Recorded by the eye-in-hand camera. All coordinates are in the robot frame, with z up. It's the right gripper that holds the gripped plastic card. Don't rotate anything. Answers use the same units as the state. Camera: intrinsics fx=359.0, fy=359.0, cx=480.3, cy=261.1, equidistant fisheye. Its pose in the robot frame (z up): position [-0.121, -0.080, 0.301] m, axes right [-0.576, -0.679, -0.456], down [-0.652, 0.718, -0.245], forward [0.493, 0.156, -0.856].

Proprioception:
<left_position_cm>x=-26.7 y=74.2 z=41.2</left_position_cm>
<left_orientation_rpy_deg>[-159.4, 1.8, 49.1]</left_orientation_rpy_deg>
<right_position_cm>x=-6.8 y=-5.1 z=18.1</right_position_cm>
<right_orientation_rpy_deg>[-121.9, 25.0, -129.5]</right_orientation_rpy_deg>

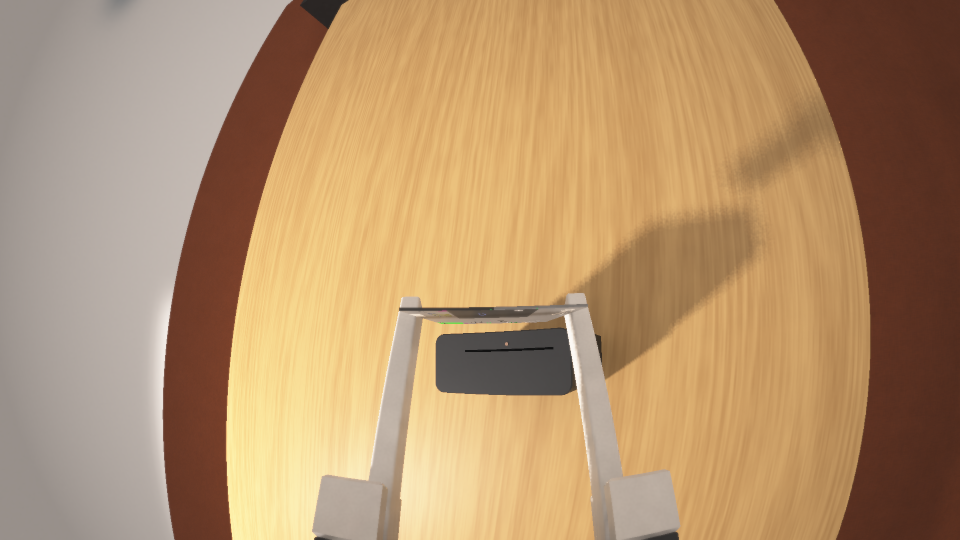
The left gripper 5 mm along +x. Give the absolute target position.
x=-26.2 y=74.2 z=41.2
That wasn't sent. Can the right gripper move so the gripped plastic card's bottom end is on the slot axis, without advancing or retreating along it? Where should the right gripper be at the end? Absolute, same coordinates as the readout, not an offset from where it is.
x=-7.7 y=-4.1 z=18.1
